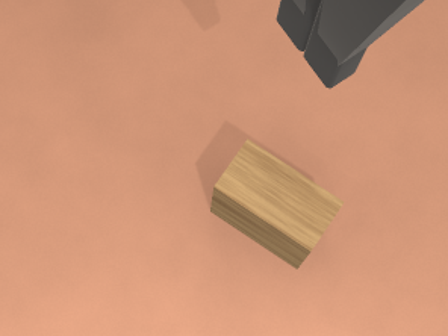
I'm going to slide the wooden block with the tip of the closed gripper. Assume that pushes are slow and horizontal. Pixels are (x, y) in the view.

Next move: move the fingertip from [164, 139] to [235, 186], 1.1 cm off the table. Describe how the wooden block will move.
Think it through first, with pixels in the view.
In the view, it goes mostly right.
The center of mass is at [273, 207]. Projected to the push's height, it's at [271, 211].
The push's line passes through the center of mass.
Pushing right, through the center of mass, slides it with almost no turn.
Answer: It slides along with almost no turn.
